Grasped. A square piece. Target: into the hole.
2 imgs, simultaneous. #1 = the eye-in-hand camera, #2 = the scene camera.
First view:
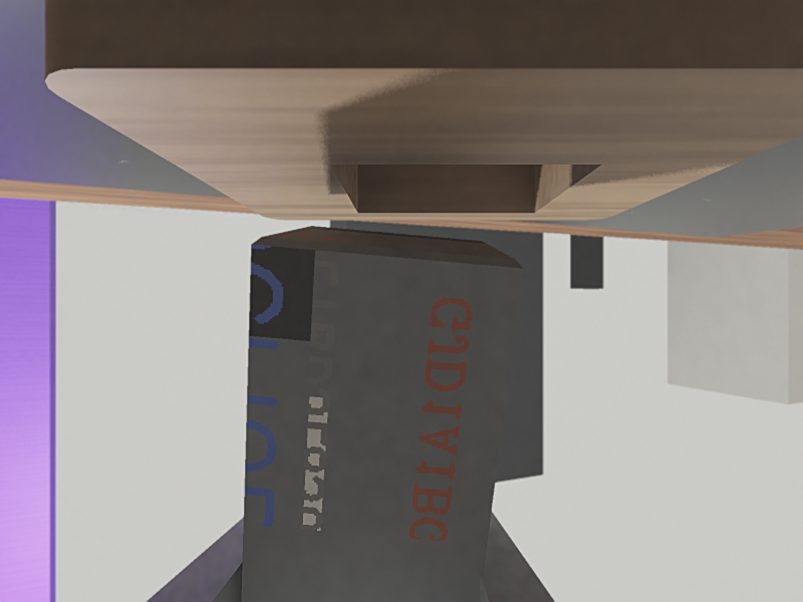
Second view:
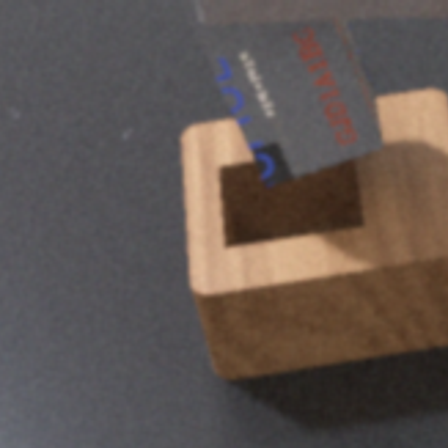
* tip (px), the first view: [393, 239]
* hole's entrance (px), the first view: [454, 193]
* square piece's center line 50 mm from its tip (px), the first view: [369, 537]
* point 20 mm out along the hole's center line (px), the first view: [454, 311]
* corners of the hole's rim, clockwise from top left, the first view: [330, 164], [602, 164], [534, 212], [357, 212]
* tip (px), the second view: [322, 138]
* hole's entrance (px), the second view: [290, 195]
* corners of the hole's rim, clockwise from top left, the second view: [217, 166], [352, 145], [365, 226], [224, 248]
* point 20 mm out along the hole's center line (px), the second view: [275, 131]
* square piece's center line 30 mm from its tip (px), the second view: [279, 38]
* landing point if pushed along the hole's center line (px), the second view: [328, 167]
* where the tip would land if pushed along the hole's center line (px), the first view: [393, 177]
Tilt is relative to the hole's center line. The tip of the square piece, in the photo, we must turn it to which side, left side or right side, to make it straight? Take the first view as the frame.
left
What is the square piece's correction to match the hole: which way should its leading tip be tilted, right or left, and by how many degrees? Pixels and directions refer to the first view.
Left, 5 degrees
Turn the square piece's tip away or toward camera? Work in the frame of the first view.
away
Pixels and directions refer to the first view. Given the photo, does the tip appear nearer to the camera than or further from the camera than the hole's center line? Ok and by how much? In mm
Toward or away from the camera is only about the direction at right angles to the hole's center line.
nearer, 11 mm
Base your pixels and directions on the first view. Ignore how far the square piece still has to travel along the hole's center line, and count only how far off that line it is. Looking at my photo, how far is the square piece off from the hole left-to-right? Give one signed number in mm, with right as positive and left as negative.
-10 mm
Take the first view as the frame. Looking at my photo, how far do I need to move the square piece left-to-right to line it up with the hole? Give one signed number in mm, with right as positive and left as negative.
+10 mm
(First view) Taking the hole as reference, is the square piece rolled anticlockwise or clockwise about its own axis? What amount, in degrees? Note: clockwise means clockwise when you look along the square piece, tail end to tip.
0°
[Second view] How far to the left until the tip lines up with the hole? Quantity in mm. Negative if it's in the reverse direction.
11
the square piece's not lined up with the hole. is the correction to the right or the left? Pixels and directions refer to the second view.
to the left
